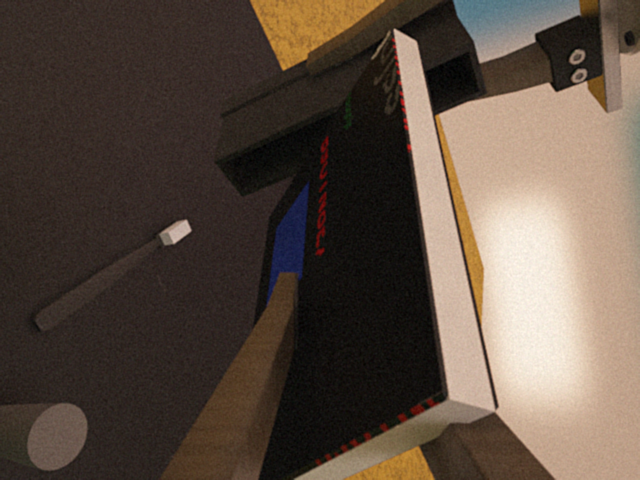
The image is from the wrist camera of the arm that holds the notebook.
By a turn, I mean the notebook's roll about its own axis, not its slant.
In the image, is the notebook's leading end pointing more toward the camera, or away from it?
Away
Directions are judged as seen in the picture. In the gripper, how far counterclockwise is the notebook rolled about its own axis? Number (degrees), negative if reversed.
-26
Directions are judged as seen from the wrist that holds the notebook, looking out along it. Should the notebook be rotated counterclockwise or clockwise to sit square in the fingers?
Counterclockwise
